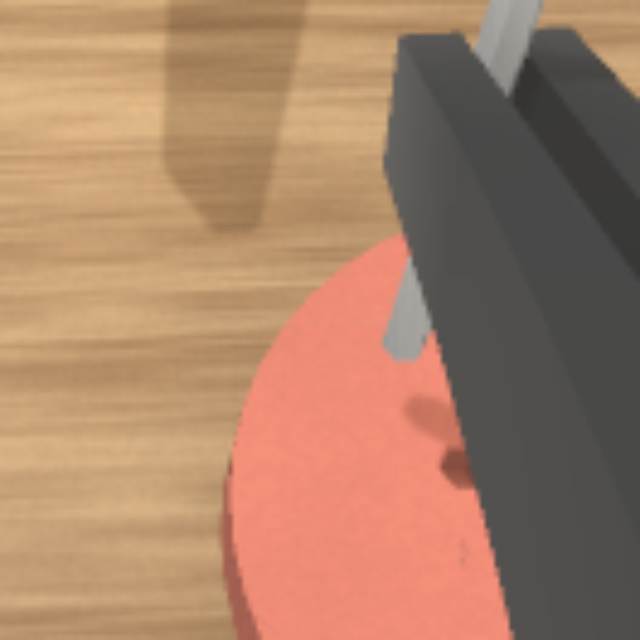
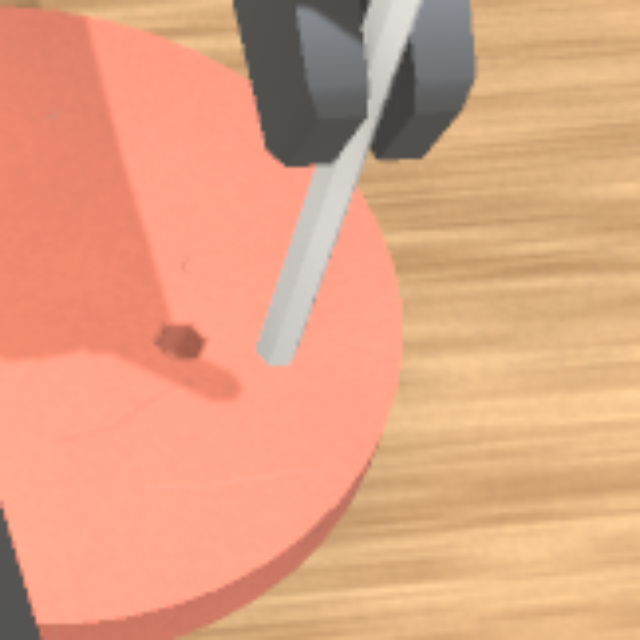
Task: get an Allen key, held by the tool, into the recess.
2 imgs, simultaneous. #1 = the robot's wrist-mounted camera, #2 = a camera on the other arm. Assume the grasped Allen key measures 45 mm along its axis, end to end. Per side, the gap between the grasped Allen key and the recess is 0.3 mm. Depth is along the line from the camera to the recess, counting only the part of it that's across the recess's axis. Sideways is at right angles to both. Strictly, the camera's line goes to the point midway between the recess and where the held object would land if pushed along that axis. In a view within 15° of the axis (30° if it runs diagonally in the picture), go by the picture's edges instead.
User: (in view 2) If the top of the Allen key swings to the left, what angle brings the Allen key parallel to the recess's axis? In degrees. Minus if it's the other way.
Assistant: 1.1

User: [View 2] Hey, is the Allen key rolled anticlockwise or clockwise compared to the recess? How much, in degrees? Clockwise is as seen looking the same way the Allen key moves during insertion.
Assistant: Unclear from this view: probably between 17.0° clockwise and 11.0° anticlockwise. I'd look again from closer, or from another side.

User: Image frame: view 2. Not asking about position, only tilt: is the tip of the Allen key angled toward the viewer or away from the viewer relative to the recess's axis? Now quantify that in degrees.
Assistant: toward, 0.4°

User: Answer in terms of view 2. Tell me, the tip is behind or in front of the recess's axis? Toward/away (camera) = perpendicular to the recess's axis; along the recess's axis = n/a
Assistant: in front

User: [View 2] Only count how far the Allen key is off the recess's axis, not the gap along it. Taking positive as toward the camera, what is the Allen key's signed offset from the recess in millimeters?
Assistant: +4.1 mm
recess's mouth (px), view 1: (466, 466)
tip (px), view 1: (402, 346)
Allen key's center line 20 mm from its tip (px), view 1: (458, 178)
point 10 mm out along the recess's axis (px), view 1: (499, 394)
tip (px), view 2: (275, 351)
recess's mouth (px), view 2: (181, 339)
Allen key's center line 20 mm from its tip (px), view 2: (339, 166)
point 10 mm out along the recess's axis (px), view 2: (202, 255)
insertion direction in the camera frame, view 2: [-0.01, 0.51, 0.86]
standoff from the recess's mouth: 6.4 mm
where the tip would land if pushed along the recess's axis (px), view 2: (259, 403)
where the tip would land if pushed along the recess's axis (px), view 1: (385, 392)

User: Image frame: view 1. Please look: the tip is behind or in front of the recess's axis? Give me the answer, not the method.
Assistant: behind
